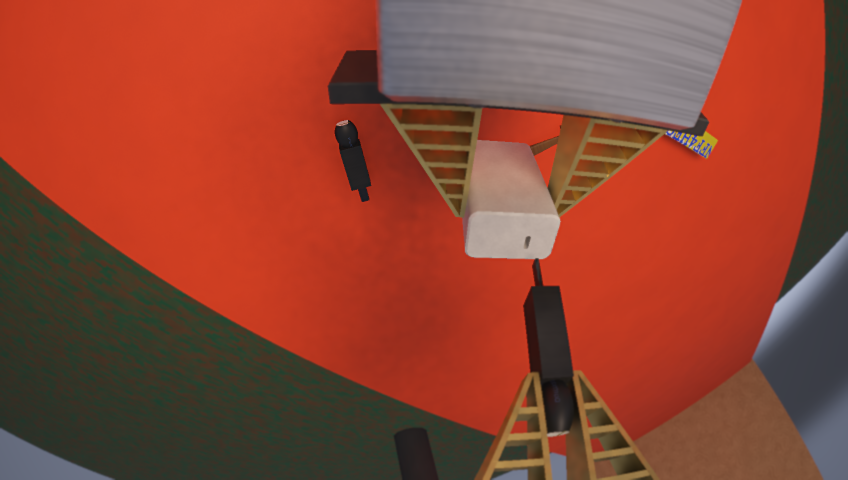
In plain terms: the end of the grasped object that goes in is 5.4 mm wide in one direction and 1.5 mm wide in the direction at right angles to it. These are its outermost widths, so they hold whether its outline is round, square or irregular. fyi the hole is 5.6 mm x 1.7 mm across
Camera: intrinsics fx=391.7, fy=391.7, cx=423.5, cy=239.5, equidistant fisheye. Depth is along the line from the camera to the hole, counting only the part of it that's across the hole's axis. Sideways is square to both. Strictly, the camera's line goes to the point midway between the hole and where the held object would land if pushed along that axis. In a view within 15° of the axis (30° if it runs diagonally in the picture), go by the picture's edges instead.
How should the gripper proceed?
Swing the grasped object's rear end 4 degrees right and 11 degrees closer to the camera, pivoting on its tip. Roll it 2 degrees clockwise, as seen from its rear end. Shift the grasped object 1.0 mm left and 6.1 mm closer to the camera. Then push it straight in.

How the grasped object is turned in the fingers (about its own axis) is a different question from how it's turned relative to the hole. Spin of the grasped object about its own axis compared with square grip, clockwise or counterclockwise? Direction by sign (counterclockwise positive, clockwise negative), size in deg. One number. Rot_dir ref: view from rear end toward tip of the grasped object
2

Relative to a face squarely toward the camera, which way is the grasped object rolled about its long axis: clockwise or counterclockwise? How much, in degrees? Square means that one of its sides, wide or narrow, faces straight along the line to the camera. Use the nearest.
clockwise, 18 degrees
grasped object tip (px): (535, 262)
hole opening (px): (527, 242)
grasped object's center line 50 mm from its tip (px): (555, 419)
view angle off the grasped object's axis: 57 degrees
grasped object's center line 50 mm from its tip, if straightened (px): (567, 406)
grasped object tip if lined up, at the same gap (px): (528, 250)
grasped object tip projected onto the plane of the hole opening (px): (533, 255)
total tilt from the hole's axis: 12 degrees
